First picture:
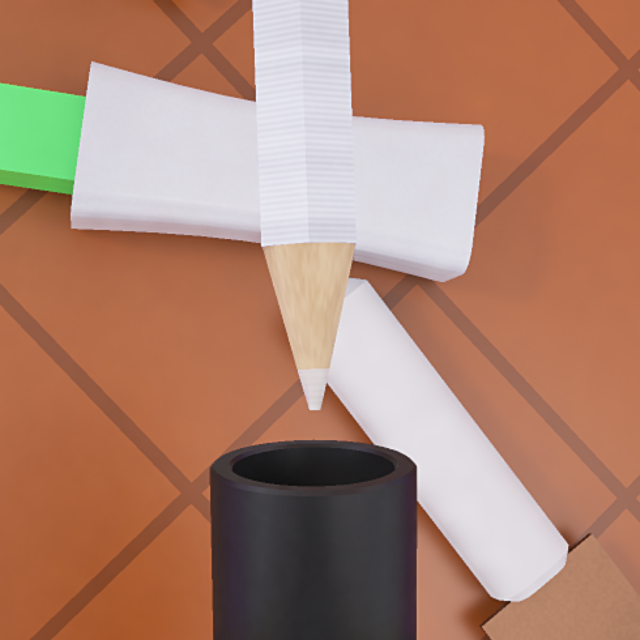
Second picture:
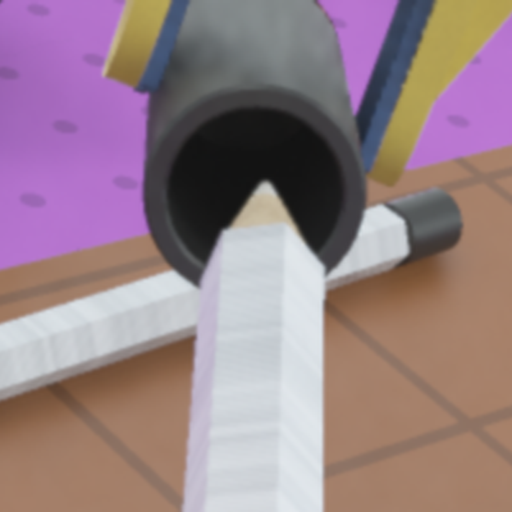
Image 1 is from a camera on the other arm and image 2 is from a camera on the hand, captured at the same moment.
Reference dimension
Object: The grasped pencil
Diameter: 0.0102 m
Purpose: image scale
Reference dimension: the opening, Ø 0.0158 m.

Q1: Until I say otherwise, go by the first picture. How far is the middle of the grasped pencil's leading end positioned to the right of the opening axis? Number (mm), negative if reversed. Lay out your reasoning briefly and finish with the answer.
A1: Leading end at [314, 409], opening at [313, 463]
Gap along the axis ≈ 5.9 mm
Pushed straight in, it lands at [315, 470]
Its miss has a component of 1.9 px to the right
Scale that way ≈ 10.37 px/mm
Offset = 1.9 / 10.37 = 0.2 mm
=> 0.2
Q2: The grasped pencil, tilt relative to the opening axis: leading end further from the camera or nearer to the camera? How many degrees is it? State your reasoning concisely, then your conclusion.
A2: If it were straight, the grasped pencil would be seen about 78° from end-on
It's seen about 88° from end-on
Its rear end leans 88 - 78 = 10° further from the camera, so its leading end points nearer to the camera
=> nearer, 10 deg
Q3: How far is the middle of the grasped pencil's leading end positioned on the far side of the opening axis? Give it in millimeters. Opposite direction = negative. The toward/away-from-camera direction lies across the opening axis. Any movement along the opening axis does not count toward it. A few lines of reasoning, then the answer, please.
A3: The first picture: leading end at [314, 409], opening at [313, 463]
The second picture: leading end at [265, 188], opening at [254, 196]
Let g be the gap along the axis, d the offset away from the first picture's camera, and s the offset to the right in the first picture
s ≈ 0.2 mm
In the first picture it looks 5.1 mm out along the axis: 0.97 g + 0.25 d = 5.1
In the second picture it looks -0.6 mm out along the axis: 0.29 g + 0.86 d - 0.42 s = -0.6
Solving: g = 5.9 mm, d = -2.6 mm
=> -2.6
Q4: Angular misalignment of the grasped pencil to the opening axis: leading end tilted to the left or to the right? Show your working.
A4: Leading end at [314, 409]
30 mm back along its center line: [303, 93]
If it were straight, that would be at [312, 87]
The difference has a component of 9.4 px to the left
At about 10.77 px/mm, that's 9.4 / 10.77 = 0.9 mm
Its rear end leans asin(0.9 / 30) = 2° that way, so its leading end points to the right
=> right
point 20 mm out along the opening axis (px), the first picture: [311, 258]
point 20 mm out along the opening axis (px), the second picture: [259, 267]
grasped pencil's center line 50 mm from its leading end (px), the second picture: [252, 505]
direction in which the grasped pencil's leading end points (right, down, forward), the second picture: [0.04, -0.61, 0.79]
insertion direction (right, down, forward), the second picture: [0.01, -0.46, 0.89]
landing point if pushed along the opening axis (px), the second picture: [264, 168]
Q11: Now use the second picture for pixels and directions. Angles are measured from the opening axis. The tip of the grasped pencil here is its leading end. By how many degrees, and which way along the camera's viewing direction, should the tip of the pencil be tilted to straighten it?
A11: 10° away from the camera
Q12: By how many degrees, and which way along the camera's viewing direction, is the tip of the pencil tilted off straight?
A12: 10° toward the camera
